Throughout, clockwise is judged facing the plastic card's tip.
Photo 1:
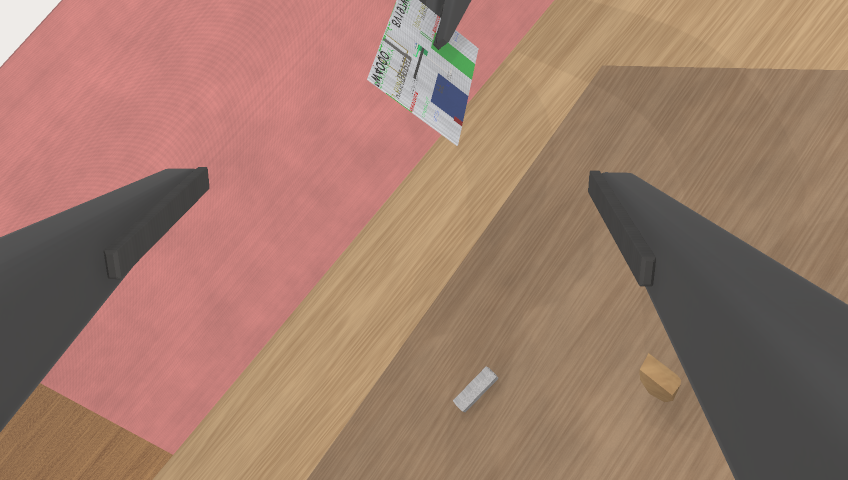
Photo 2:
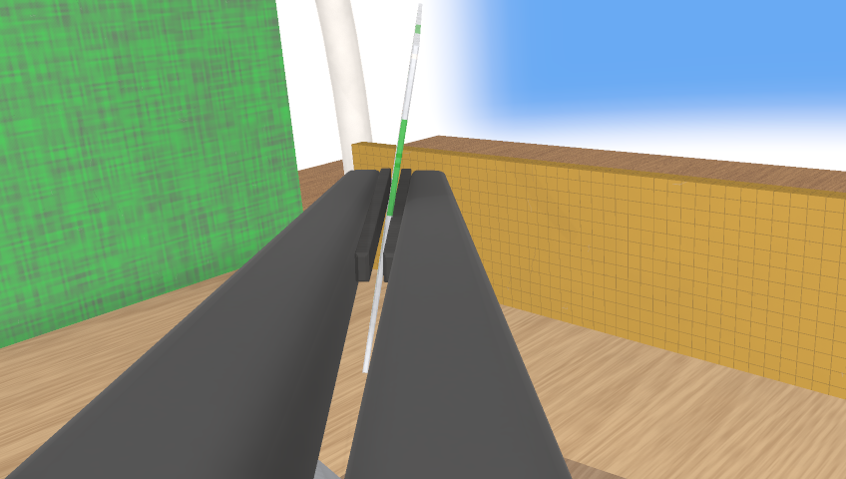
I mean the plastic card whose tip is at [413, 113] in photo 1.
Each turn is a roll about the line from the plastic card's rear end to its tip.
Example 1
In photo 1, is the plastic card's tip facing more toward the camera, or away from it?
toward

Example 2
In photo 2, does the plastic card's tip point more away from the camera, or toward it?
away

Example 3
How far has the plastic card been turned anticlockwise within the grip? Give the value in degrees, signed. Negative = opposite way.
9

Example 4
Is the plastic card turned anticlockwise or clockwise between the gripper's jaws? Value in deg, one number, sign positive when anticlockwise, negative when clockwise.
9
